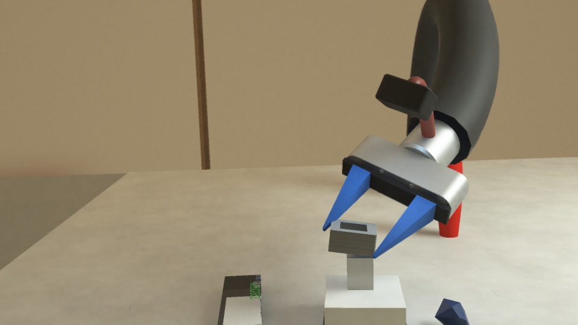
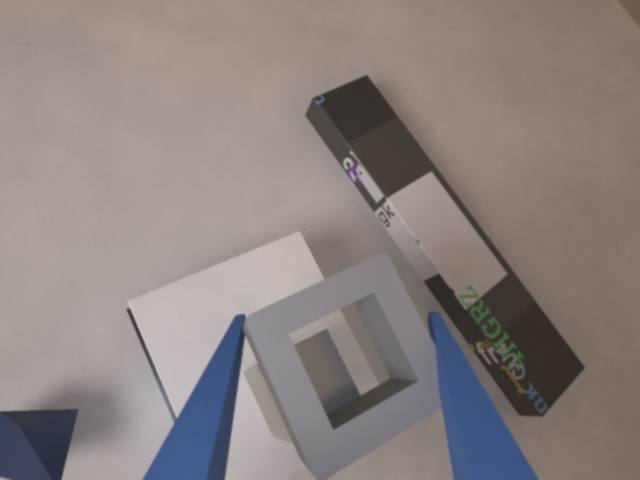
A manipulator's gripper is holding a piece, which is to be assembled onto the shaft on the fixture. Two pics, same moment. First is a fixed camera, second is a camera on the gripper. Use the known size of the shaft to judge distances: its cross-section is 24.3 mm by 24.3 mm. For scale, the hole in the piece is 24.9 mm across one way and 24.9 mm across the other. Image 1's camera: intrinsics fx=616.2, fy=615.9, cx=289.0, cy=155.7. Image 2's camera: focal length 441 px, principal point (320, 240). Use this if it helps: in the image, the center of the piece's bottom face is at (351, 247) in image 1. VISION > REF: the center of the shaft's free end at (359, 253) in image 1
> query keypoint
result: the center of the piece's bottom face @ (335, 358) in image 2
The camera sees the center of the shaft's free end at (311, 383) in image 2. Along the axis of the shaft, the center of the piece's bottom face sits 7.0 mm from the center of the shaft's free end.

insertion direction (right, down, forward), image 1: [0.03, 0.99, 0.16]
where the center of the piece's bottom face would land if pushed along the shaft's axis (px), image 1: (351, 255)
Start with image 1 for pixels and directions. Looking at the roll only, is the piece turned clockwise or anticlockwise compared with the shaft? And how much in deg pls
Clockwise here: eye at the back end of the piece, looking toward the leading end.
clockwise, 1.0 degrees
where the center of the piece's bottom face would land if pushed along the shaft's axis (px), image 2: (328, 360)
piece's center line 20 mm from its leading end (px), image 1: (353, 227)
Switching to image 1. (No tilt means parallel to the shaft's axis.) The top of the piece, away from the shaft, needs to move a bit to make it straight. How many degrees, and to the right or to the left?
7.1° to the left
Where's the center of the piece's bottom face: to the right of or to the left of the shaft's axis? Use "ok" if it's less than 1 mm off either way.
left
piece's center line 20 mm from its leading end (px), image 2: (354, 357)
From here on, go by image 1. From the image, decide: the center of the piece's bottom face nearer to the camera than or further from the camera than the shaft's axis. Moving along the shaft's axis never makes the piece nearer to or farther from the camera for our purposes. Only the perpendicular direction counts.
nearer
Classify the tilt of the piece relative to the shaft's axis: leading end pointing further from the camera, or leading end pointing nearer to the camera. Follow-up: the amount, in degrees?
nearer, 1.5 degrees
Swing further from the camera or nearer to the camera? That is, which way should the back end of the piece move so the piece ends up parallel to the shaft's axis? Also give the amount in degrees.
nearer, 1.5 degrees
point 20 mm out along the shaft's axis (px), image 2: (333, 379)
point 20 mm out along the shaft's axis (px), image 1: (359, 233)
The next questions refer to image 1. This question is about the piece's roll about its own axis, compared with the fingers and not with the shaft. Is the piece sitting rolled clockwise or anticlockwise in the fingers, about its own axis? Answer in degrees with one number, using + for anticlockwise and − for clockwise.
25.9
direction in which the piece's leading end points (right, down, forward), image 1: [-0.09, 0.98, 0.15]
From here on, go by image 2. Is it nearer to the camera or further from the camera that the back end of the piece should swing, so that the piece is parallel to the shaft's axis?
further
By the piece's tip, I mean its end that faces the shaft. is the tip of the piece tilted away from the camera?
yes
